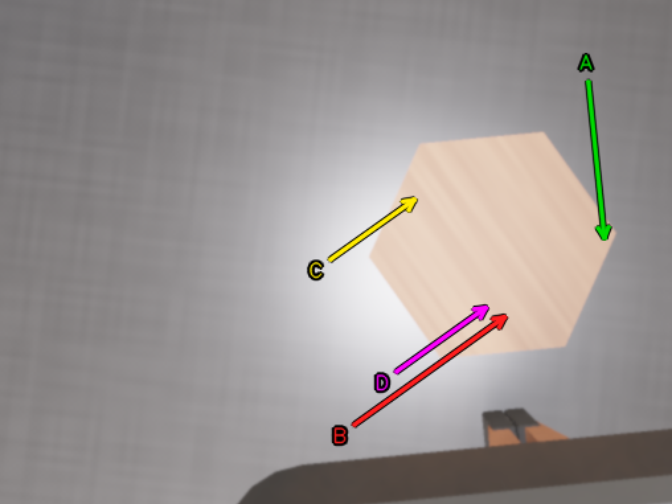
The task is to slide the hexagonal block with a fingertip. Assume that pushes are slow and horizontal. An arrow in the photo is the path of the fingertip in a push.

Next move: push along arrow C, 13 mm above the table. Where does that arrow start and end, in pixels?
From (330, 259) to (414, 199)

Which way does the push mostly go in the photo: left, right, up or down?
right

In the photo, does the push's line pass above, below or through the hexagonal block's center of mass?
Above it

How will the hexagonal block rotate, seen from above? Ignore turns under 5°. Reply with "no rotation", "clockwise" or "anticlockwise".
clockwise
